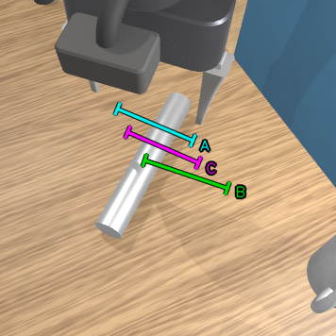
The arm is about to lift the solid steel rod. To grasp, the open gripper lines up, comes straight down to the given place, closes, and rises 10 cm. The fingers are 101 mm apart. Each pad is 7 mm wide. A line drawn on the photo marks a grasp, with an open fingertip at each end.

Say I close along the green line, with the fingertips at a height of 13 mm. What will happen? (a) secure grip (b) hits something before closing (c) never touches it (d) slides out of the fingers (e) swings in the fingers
b
